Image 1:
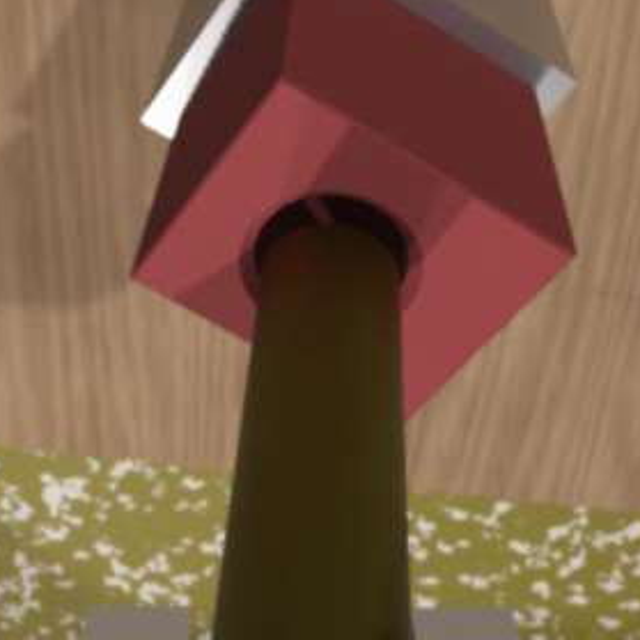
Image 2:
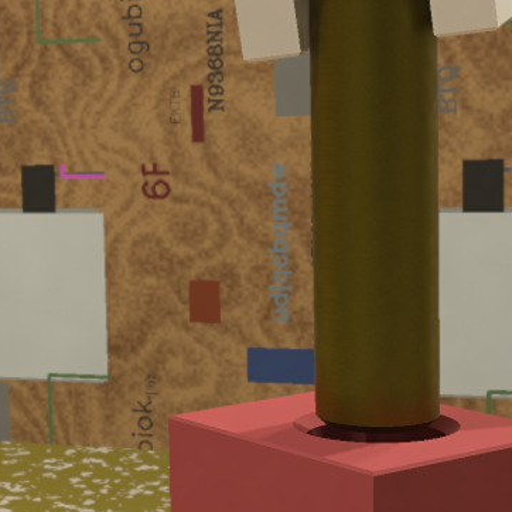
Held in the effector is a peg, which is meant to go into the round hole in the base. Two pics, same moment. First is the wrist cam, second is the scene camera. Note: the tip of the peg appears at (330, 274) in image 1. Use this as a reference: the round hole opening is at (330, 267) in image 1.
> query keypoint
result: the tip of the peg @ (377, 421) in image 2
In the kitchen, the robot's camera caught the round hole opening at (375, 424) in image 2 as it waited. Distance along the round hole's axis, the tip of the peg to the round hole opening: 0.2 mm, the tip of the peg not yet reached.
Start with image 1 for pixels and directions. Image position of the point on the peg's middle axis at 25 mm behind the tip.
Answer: (323, 395)

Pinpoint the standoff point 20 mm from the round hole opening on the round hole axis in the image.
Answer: (324, 360)

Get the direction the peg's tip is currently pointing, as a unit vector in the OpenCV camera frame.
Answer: [0.09, -0.49, 0.86]

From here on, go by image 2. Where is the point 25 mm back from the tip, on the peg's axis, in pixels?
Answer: (375, 273)

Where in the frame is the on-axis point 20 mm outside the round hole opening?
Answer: (374, 305)

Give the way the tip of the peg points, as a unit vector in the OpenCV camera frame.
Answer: [0.04, 0.99, 0.12]

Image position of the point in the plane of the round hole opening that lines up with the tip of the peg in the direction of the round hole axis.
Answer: (377, 422)

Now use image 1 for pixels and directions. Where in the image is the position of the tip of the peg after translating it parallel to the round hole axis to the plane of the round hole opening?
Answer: (330, 273)

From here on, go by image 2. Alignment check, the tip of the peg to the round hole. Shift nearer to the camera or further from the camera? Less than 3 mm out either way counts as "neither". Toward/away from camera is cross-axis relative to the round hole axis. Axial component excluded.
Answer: neither

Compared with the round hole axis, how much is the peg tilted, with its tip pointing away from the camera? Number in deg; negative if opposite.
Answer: 0.0

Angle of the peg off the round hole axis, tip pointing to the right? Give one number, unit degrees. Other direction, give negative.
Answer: 0.2
